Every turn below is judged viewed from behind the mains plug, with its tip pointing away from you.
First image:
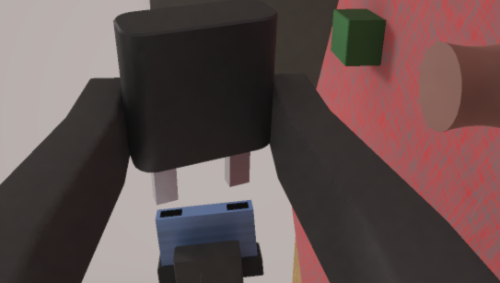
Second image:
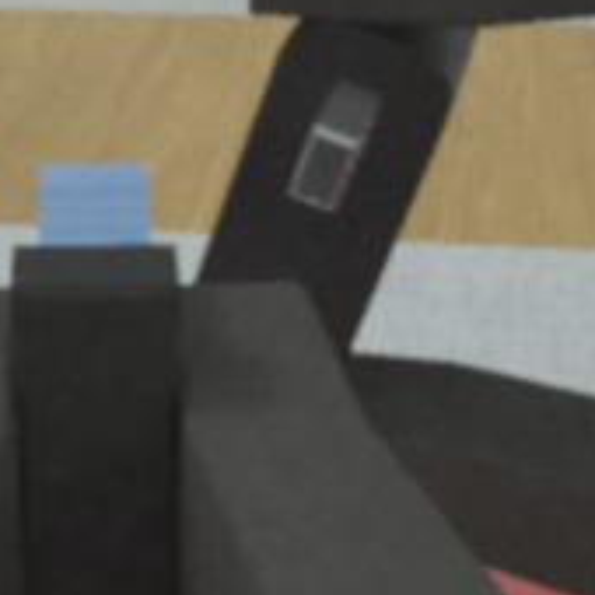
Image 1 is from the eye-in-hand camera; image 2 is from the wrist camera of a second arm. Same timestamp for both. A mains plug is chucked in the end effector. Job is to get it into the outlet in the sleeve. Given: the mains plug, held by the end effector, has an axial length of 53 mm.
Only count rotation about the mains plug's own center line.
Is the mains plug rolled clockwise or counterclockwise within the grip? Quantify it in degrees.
Counterclockwise, 18°
